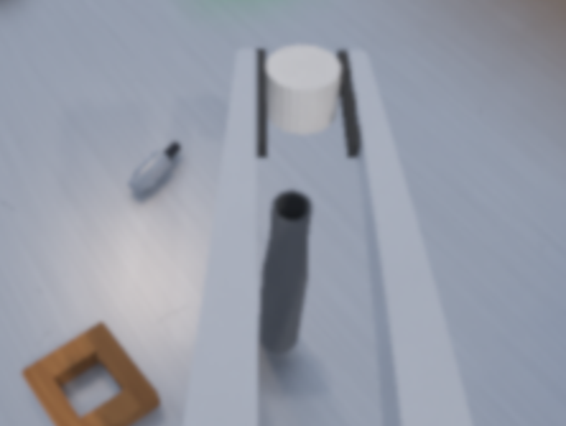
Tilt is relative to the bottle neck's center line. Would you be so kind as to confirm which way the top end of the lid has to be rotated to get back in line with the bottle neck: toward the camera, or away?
Toward
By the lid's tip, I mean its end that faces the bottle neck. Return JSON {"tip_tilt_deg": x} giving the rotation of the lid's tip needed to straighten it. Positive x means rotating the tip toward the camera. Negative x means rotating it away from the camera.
{"tip_tilt_deg": -6}
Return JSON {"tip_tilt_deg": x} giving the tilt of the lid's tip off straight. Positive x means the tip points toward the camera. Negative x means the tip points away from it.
{"tip_tilt_deg": 6}
